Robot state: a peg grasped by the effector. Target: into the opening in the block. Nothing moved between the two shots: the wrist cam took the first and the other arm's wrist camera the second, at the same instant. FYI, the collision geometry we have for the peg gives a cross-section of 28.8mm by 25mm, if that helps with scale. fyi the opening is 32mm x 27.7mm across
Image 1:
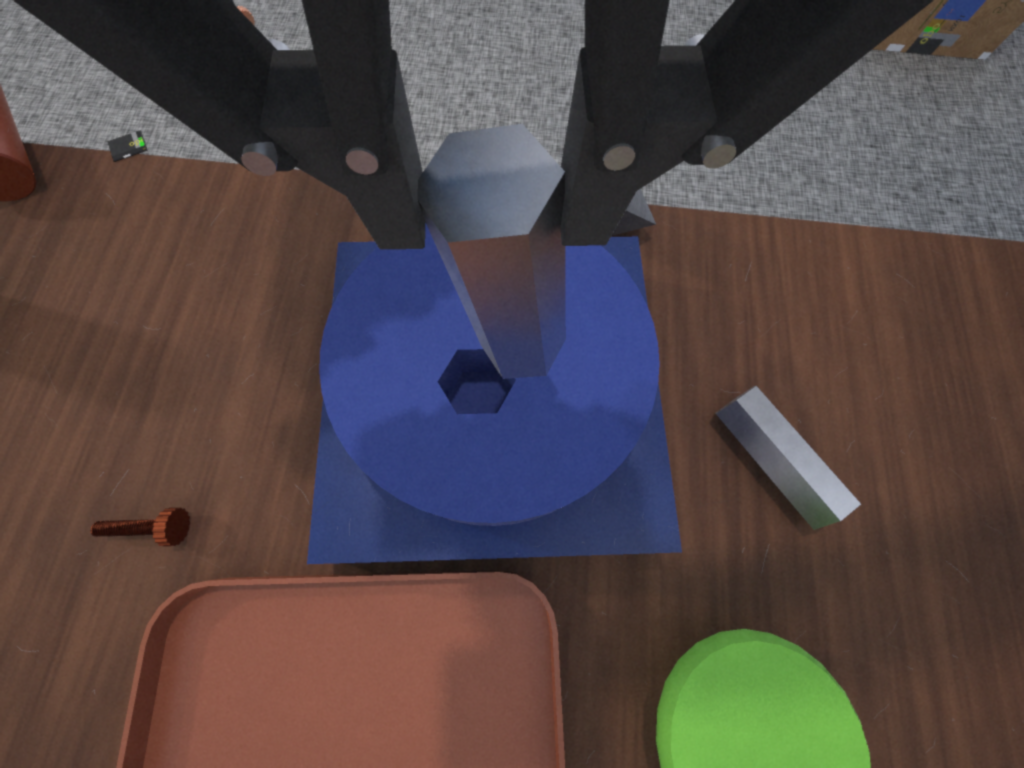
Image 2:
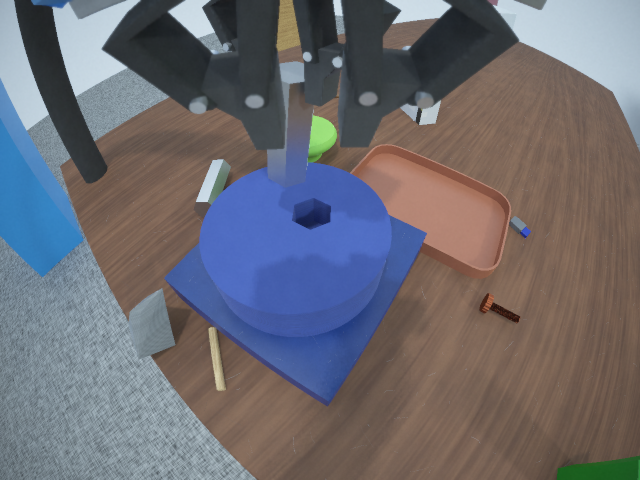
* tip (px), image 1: (523, 342)
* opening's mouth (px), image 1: (476, 380)
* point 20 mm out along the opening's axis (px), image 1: (474, 362)
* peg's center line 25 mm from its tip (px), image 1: (515, 307)
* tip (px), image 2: (287, 172)
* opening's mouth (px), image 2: (311, 213)
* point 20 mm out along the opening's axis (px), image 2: (311, 193)
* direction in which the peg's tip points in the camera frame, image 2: [-0.11, 0.54, 0.83]
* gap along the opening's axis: 32.6 mm
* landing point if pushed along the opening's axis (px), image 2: (291, 205)
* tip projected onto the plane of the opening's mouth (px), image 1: (519, 375)
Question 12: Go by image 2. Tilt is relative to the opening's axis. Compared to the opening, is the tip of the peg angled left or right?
Left.
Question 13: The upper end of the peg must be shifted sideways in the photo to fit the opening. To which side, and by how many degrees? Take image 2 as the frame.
Left, 6°
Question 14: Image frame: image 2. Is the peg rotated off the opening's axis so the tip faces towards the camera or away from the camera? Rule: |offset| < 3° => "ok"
away
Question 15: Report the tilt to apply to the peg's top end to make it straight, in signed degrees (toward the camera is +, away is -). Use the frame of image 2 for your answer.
-5°
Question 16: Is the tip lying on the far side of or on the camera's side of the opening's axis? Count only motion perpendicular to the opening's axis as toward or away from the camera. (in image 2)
far side
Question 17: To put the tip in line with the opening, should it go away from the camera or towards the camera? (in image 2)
towards
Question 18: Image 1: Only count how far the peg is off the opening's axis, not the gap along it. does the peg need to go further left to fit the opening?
yes
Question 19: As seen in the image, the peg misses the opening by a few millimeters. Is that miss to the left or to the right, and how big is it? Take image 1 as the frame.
To the right, 17.3 mm
